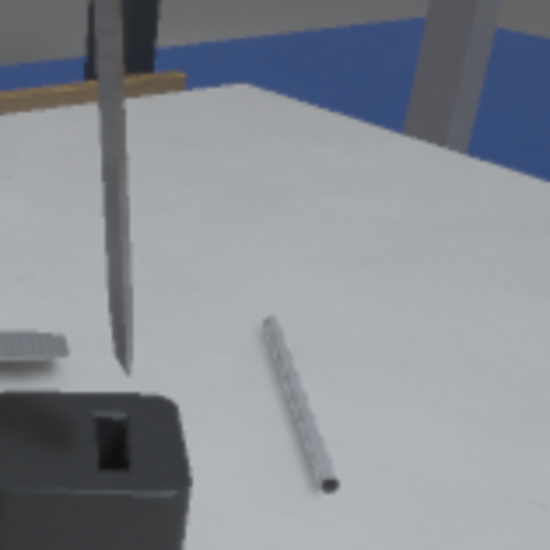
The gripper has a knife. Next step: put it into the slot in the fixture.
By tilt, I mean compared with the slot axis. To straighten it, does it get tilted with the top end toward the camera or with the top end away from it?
Top toward
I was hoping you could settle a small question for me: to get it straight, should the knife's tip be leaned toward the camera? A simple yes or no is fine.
No
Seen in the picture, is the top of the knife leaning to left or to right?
left
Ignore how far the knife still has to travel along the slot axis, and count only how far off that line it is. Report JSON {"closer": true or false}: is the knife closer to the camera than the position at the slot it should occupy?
{"closer": true}
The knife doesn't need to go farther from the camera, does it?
Yes, it does.
